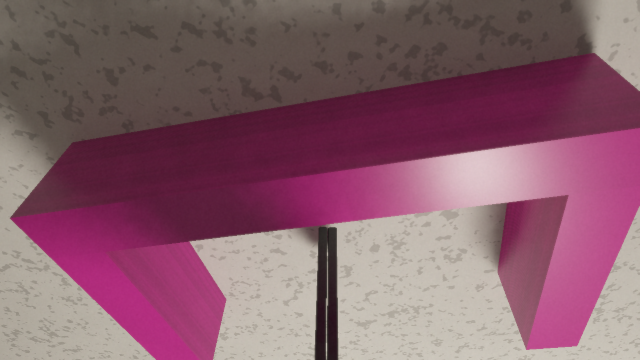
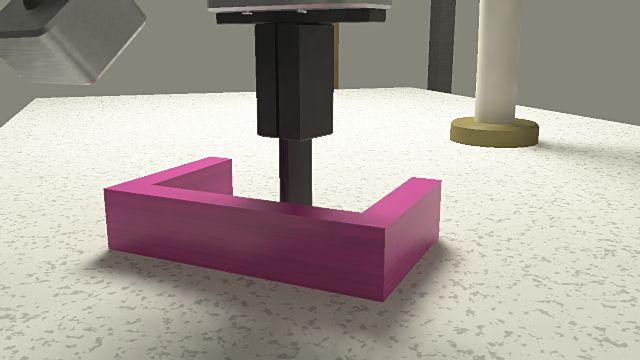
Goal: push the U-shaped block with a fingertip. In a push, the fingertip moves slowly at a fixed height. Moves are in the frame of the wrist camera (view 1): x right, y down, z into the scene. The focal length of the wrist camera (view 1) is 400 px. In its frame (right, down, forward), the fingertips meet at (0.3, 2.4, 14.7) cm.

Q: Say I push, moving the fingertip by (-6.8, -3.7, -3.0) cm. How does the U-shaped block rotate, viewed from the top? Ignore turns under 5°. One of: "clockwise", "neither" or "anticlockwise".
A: clockwise
